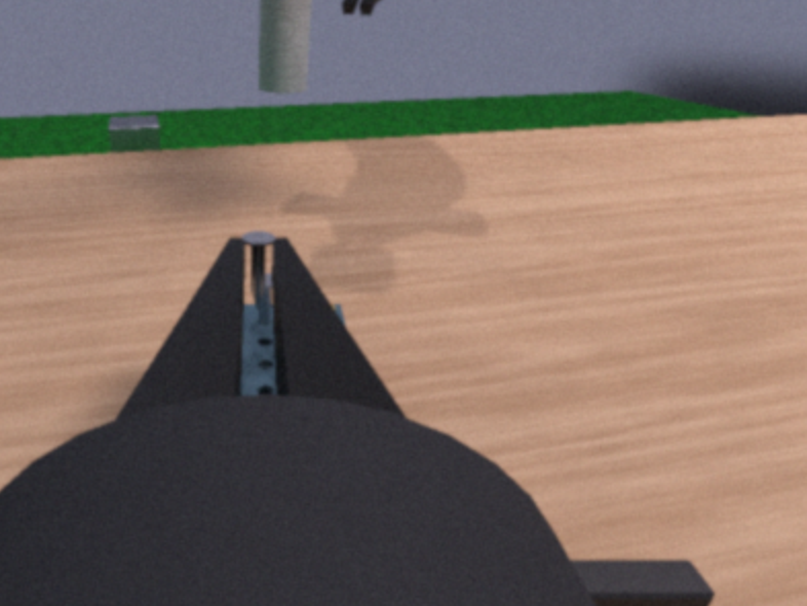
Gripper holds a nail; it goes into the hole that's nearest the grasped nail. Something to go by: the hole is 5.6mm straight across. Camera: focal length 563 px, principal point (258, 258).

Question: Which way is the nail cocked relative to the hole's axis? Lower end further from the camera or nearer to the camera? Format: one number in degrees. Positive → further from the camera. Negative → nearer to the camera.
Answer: -1

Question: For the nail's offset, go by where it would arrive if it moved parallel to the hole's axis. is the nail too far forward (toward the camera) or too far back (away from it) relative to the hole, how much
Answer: too far forward, 2.3 mm

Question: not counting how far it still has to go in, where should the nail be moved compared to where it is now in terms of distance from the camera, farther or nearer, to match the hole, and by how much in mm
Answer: farther, 2.3 mm

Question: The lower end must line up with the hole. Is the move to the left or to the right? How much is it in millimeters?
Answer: 2.6 mm right

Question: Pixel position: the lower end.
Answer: (257, 309)

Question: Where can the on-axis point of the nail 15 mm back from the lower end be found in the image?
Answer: (258, 272)

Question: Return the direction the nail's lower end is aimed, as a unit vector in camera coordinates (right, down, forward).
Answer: [-0.01, 0.91, 0.42]

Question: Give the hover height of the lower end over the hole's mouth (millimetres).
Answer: 15.2

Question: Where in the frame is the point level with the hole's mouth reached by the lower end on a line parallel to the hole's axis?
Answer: (258, 345)

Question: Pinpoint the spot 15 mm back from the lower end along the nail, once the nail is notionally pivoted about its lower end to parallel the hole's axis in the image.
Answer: (257, 272)
